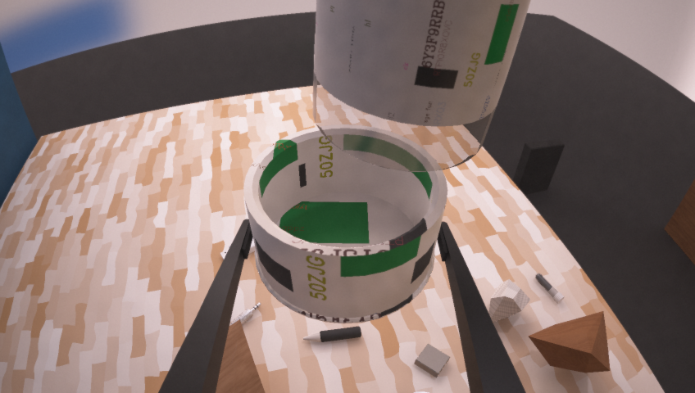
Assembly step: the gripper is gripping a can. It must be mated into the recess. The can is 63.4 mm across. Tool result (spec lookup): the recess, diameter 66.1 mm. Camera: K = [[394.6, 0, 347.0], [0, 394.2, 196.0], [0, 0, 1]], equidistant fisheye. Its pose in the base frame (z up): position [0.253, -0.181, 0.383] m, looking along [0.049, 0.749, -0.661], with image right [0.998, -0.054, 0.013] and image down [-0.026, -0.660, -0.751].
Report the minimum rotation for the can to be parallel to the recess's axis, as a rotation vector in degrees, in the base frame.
[-5, -4, 0]
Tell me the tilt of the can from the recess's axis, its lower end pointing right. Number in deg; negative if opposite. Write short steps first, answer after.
Lower end at [399, 117]
30 mm back along its center line: [413, 42]
If it were straight, that would be at [406, 39]
The difference has a component of 6.7 px right
At about 3.06 px/mm, that's 6.7 / 3.06 = 2.2 mm
Its rear end leans asin(2.2 / 30) = 4° that way, so its lower end points left
Final answer: -4
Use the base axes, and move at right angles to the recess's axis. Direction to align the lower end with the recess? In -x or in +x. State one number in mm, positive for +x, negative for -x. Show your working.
Move right ≈ -18.4 mm, along [0.99, -0.14, 0.00]
Move away from the camera ≈ -11.4 mm, along [0.14, 0.99, 0.00]
x: -18.4 × 0.99 + -11.4 × 0.14 = -19.8 mm
Final answer: -19.8
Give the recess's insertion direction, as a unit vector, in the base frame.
[0.00, 0.00, -1.00]
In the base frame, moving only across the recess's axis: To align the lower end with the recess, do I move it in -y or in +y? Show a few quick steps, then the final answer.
Move right ≈ -18.4 mm, along [0.99, -0.14, 0.00]
Move away from the camera ≈ -11.4 mm, along [0.14, 0.99, 0.00]
y: -18.4 × -0.14 + -11.4 × 0.99 = -8.7 mm
Final answer: -y
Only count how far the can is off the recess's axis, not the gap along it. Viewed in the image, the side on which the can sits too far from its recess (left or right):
Right
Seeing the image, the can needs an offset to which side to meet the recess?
The left
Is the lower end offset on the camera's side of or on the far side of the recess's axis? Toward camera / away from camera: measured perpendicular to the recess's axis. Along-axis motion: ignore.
far side
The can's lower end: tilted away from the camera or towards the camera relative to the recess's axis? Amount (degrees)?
away, 4 degrees
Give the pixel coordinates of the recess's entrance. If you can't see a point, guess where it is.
[345, 177]
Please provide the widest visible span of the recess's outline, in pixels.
176 px
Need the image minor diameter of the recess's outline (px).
112 px
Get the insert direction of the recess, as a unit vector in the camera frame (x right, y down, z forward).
[-0.01, 0.75, 0.66]
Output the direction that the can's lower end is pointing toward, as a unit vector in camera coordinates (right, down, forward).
[-0.08, 0.69, 0.72]
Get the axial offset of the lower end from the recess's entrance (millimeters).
20.7 mm
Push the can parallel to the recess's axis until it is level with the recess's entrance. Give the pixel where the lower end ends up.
[394, 162]
